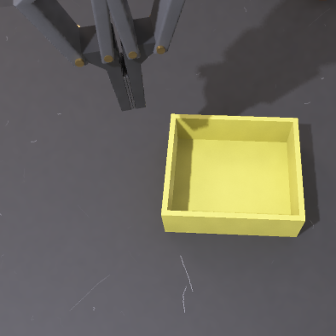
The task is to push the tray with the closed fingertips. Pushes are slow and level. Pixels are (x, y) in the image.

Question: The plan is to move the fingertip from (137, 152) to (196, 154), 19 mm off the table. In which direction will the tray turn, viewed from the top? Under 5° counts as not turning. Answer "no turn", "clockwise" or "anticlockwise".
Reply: clockwise

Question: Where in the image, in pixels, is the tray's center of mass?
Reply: (232, 177)

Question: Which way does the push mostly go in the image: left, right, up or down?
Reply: right
